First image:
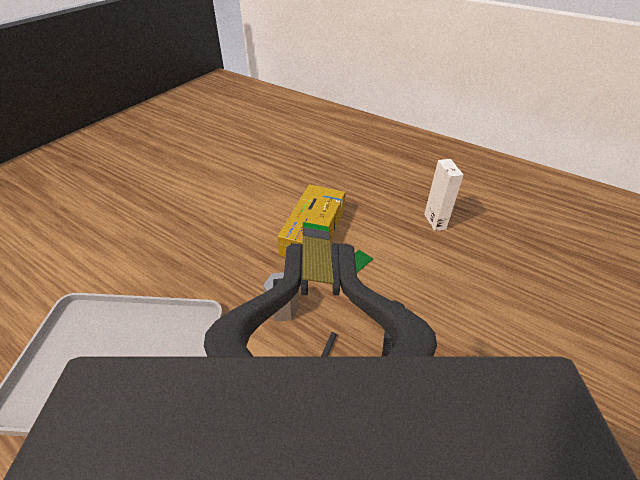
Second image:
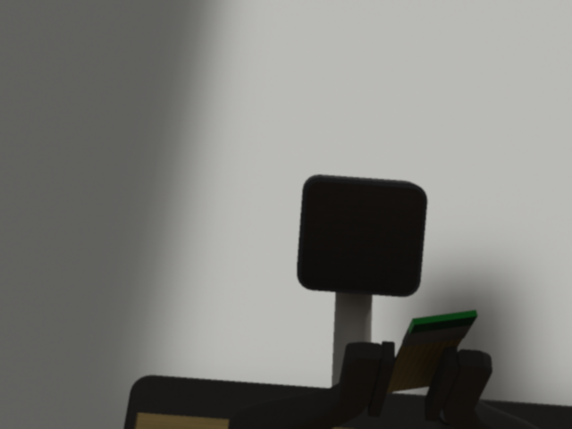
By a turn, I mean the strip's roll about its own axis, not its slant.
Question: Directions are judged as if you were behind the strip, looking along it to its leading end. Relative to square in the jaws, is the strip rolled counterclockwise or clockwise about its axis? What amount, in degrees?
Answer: Clockwise, 14 deg
